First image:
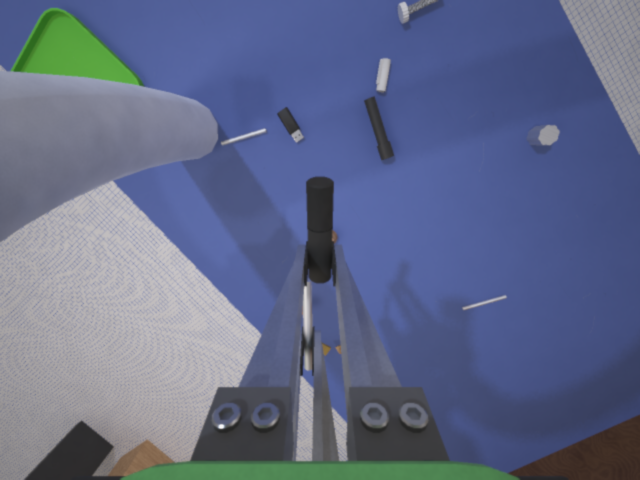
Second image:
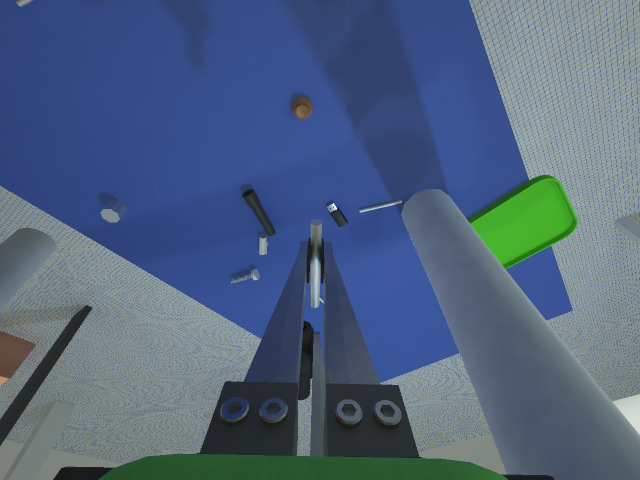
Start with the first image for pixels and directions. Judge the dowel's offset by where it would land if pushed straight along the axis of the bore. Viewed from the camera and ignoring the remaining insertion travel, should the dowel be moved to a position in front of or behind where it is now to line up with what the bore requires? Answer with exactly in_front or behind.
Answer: in_front

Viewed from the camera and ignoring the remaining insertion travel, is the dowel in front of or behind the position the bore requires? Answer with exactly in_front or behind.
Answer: behind

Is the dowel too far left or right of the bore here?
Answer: left

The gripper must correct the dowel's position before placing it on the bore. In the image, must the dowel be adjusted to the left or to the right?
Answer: To the right

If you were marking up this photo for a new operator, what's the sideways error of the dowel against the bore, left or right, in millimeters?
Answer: Left, 7.5 mm

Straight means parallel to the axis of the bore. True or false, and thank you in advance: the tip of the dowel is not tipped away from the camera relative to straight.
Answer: False

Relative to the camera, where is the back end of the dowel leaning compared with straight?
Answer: Toward the camera

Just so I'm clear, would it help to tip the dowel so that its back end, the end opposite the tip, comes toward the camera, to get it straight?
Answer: No
